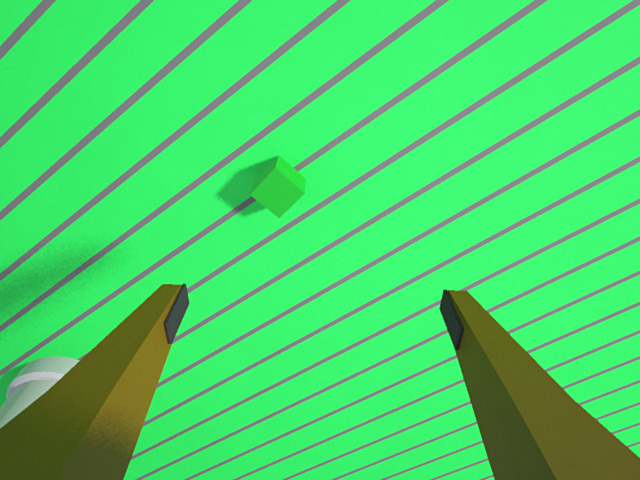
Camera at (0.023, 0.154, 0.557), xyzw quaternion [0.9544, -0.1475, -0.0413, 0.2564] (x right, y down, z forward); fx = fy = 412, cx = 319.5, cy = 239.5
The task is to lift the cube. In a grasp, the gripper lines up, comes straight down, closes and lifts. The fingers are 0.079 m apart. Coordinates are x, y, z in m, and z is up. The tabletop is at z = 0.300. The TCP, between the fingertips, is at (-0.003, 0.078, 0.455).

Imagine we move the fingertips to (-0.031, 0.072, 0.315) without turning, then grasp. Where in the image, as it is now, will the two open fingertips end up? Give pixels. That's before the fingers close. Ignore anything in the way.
(214, 174) and (341, 177)

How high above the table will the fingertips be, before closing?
0.015 m

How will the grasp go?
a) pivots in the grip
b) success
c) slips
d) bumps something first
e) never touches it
c
